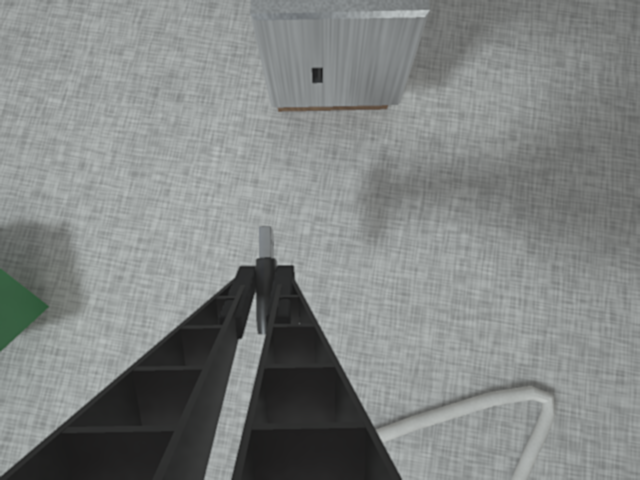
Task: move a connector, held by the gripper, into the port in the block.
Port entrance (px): (317, 75)
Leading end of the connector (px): (266, 228)
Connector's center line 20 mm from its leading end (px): (266, 279)
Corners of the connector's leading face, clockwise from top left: (258, 226), (270, 225), (273, 230), (262, 230)
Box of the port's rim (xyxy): [311, 67, 323, 83]
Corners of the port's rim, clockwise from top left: (311, 67), (323, 67), (323, 83), (312, 83)
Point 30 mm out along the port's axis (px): (318, 141)
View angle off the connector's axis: 82 deg
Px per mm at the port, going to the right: 2.3
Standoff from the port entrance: 67 mm
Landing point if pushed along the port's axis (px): (267, 71)

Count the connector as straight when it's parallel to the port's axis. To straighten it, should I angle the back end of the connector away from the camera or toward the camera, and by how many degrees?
Toward the camera, 5 degrees

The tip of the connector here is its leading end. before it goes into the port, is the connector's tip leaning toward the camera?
yes

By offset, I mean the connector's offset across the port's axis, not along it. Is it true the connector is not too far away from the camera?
Yes

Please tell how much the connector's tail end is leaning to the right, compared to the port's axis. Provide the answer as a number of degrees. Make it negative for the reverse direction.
0
